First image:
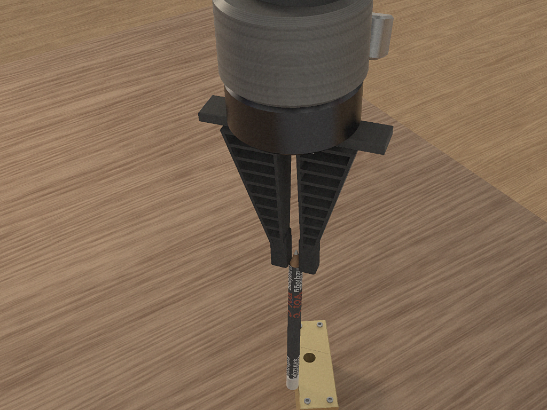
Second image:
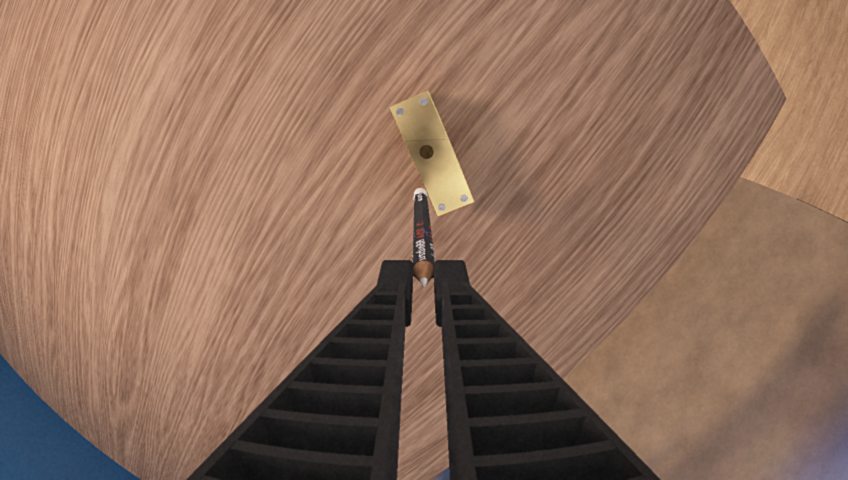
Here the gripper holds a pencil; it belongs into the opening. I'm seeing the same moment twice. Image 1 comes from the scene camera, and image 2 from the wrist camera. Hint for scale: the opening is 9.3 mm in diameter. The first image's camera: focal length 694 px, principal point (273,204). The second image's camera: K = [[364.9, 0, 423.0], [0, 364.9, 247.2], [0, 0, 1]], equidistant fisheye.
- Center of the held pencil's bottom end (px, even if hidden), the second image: (420,194)
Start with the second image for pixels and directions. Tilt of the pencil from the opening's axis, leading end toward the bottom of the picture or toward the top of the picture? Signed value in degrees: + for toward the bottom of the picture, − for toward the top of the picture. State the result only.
2
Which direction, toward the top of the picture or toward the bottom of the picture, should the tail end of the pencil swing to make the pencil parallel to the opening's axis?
Down
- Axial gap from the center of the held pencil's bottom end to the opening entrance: 0.3 mm
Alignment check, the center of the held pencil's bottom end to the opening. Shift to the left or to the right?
Right
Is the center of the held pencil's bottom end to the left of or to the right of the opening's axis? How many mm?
4.0 mm left
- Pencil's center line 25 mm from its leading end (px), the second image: (420,203)
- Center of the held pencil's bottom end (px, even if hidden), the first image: (292,385)
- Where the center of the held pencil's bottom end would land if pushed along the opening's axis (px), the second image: (420,194)
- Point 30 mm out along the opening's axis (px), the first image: (309,331)
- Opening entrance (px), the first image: (309,357)
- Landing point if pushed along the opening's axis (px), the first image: (292,386)
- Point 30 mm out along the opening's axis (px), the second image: (427,158)
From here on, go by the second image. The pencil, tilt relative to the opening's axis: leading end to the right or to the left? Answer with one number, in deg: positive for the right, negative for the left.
-1
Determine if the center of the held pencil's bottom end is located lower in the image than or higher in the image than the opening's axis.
Lower
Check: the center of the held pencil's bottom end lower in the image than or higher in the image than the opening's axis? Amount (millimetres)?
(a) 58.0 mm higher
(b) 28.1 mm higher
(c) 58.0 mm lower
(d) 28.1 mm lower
d
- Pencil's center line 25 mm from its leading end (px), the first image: (293,363)
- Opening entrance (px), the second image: (426,152)
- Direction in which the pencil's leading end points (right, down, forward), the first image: [0.00, 0.78, 0.62]
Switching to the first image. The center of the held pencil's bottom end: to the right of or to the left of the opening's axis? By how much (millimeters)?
12.4 mm left
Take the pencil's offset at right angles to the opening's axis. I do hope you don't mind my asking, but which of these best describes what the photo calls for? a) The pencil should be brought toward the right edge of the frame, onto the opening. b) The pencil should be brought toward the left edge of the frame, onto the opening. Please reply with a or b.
a
